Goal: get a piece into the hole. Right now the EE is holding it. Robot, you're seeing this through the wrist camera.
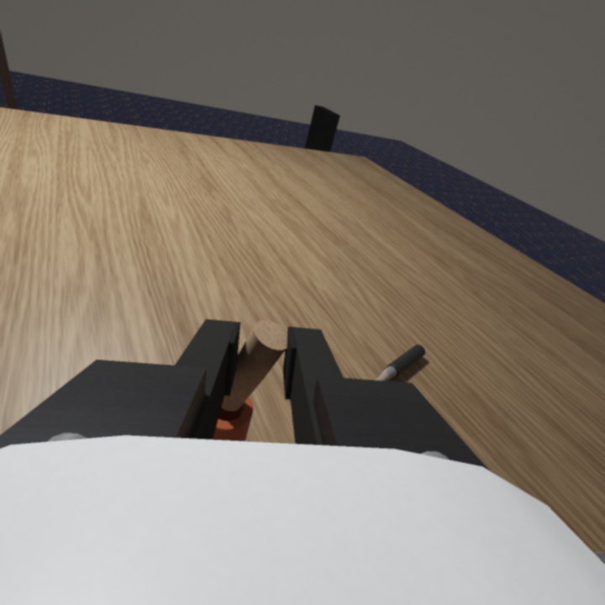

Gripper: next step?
Tilt the piece's top 15° left, pivoting on its bottom. Shift the piece 1.6 mm toward the camera. Then guide it straight in.
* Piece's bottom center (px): (229, 399)
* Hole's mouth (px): (227, 406)
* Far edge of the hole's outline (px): (230, 393)
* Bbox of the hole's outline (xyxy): [210, 393, 244, 421]
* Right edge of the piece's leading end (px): (241, 403)
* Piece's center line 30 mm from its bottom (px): (261, 350)
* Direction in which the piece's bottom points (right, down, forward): [-0.49, 0.71, 0.51]
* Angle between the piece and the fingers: 68°
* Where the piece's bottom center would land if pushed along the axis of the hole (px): (228, 403)
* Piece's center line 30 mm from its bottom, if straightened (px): (239, 345)
